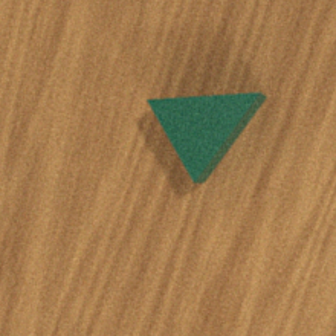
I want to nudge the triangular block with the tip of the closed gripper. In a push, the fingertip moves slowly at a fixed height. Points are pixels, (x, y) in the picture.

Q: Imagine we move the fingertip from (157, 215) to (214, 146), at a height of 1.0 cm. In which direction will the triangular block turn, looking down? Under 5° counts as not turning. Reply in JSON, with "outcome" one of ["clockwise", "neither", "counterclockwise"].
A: {"outcome": "counterclockwise"}
